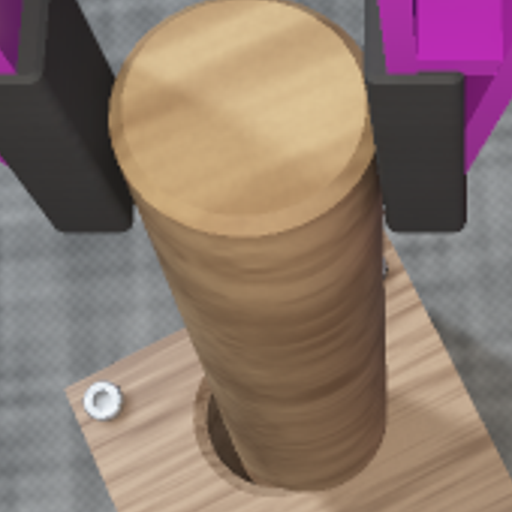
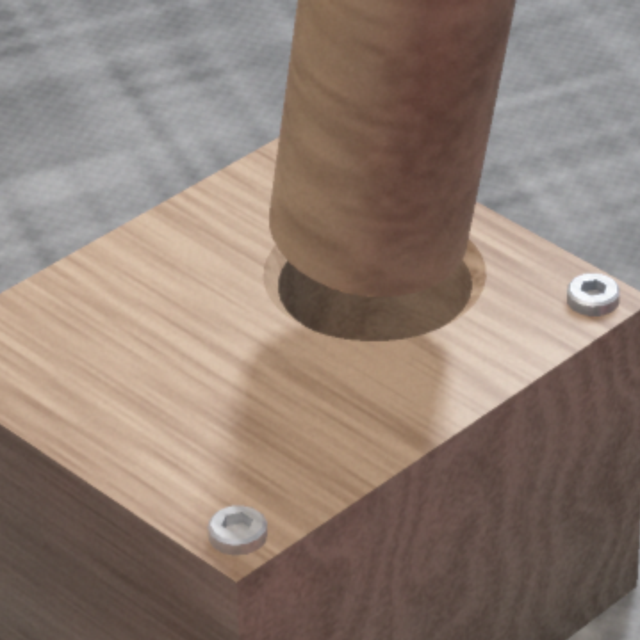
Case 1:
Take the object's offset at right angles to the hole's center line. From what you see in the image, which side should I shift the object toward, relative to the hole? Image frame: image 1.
The left
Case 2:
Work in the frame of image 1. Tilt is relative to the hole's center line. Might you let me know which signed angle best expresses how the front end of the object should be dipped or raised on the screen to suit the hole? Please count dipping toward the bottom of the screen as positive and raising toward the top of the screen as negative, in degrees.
-5°
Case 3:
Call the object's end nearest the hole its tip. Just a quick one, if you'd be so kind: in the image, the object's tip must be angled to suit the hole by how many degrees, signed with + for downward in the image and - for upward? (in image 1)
-5°
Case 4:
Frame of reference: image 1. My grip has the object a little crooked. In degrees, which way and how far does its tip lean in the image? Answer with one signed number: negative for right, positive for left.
8°
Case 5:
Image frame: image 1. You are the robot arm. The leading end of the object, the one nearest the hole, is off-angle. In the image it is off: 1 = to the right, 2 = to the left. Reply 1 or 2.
2
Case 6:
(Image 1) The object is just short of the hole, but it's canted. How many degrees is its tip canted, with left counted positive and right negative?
+8°
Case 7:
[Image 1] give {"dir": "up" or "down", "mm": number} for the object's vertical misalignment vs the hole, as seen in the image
{"dir": "down", "mm": 3.6}
